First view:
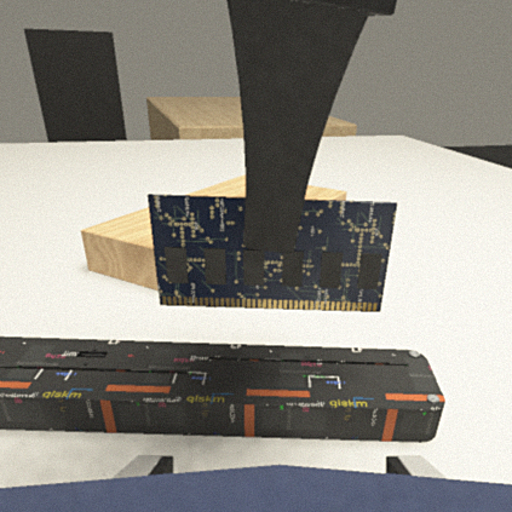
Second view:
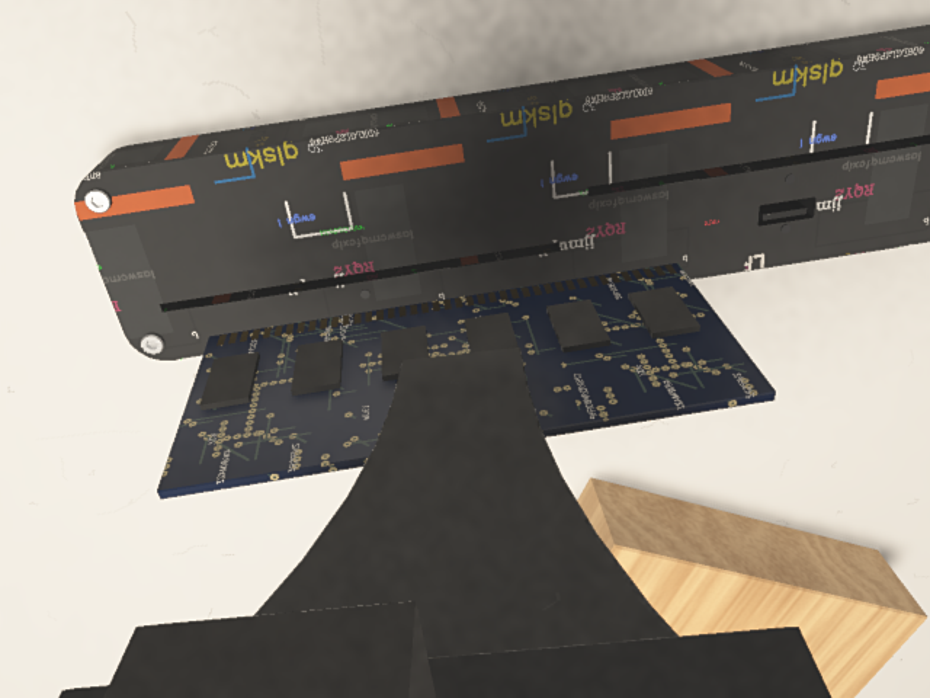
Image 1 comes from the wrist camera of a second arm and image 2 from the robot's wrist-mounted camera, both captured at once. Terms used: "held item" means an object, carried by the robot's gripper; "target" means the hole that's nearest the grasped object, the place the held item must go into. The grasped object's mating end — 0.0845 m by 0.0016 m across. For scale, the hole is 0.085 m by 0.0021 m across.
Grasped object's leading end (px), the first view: (270,308)
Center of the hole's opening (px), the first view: (308,361)
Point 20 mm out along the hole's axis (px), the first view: (311,319)
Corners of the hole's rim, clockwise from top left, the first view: (211,356), (404,363), (405,365), (211,359)
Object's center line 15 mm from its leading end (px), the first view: (271,271)
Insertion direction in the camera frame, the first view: [-0.03, 0.83, 0.56]
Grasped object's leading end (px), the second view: (445,302)
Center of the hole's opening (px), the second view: (361,277)
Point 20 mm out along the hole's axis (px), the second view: (360,322)
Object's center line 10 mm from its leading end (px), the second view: (450,330)
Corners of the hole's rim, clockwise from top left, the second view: (166,302), (553,243), (553,252), (169,311)
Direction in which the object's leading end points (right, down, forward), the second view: [-0.10, -0.52, 0.85]
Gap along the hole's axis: 26.8 mm
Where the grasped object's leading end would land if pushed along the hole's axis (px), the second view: (435,244)
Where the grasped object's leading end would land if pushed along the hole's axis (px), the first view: (269,366)
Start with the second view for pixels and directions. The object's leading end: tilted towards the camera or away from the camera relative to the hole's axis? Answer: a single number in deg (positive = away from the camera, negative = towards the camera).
-1
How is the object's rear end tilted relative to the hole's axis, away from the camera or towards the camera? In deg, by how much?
1° away
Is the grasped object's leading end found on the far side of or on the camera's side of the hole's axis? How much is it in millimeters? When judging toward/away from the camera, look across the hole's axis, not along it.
6.6 mm to the camera's side
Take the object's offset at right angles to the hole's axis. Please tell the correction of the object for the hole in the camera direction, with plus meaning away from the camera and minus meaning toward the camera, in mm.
+6.6 mm
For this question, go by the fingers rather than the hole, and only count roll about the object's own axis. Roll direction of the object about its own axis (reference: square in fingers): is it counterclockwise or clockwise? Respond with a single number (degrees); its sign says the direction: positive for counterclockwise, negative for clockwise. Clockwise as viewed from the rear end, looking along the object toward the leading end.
0
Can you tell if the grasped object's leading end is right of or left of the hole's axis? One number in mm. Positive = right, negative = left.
15.9
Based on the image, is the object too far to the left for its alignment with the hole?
No
